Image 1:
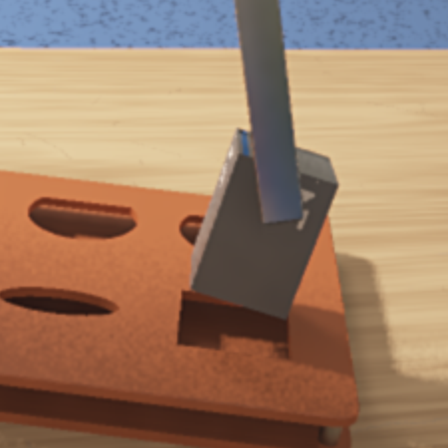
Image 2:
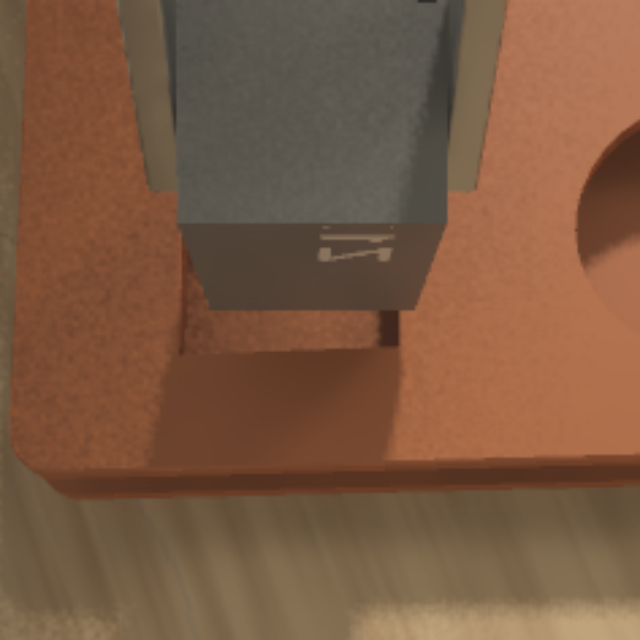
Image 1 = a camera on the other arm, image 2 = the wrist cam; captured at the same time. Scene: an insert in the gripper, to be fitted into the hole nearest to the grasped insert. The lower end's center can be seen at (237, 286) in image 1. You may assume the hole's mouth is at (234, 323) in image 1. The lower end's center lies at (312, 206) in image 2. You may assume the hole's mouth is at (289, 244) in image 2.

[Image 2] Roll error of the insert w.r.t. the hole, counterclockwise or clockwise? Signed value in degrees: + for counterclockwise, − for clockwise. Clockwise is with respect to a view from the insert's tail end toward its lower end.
0
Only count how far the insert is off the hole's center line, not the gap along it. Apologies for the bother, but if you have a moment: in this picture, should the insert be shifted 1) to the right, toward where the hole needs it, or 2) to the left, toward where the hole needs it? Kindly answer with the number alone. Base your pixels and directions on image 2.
2
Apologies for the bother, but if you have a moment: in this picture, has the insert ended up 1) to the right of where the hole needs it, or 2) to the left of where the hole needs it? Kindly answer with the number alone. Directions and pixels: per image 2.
1
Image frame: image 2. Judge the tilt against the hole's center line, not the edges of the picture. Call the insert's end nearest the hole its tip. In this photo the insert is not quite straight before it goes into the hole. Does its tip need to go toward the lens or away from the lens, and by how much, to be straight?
Toward the lens, 13°
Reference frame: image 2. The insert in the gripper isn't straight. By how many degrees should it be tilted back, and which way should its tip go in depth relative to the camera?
13°, tip toward the camera
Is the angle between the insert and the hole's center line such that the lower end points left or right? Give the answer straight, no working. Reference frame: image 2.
left
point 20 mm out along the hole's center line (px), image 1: (245, 253)
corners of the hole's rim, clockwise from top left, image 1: (181, 289), (287, 303), (291, 359), (176, 345)
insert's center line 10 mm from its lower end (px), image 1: (250, 250)
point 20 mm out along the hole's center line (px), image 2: (265, 160)
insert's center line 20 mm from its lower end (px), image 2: (312, 147)
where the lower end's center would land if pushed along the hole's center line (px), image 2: (320, 239)
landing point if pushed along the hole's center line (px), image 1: (232, 315)
